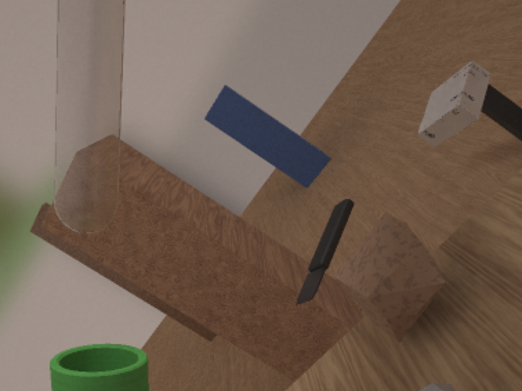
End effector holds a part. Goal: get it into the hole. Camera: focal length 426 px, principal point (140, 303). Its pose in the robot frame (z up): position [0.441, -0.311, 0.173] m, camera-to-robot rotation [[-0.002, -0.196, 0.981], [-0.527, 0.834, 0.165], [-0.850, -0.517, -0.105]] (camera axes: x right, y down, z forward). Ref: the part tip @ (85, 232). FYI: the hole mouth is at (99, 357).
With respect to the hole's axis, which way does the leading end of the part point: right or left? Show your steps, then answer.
Leading end at (85, 232)
50 mm back along its center line: (91, 12)
If it were straight, that would be at (72, 4)
The difference has a component of 18.3 px right
At about 4.46 px/mm, that's 18.3 / 4.46 = 4.1 mm
Its tail end leans asin(4.1 / 50) = 5° that way, so its leading end points left
Final answer: Left
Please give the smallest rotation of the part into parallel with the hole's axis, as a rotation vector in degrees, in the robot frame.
[-4, -2, -3]
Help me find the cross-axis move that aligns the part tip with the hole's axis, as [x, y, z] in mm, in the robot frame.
[-7.1, -1.5, -2.2]
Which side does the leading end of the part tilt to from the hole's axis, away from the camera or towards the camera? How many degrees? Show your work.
If it were straight, the part would be seen about 88° from end-on
It's seen about 92° from end-on
Its tail end leans 92 - 88 = 4° away from the camera, so its leading end points towards the camera
Final answer: 4° towards
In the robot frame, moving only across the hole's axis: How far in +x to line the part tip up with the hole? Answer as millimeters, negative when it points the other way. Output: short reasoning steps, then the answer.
Move right ≈ 1.8 mm, along [0.12, -0.55, -0.83]
Move away from the camera ≈ -7.4 mm, along [0.99, 0.07, 0.10]
x: 1.8 × 0.12 + -7.4 × 0.99 = -7.1 mm
Final answer: -7.1
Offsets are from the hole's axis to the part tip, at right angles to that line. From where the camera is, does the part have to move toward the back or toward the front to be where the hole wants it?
front
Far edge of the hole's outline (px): (98, 345)
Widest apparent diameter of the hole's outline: 80 px
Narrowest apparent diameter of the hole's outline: 25 px
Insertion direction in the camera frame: [0.03, 0.98, 0.20]
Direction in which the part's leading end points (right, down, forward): [-0.04, 0.99, 0.13]
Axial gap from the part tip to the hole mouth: 29.5 mm
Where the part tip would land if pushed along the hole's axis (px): (91, 348)
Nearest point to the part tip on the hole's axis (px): (92, 233)
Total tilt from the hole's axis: 6°
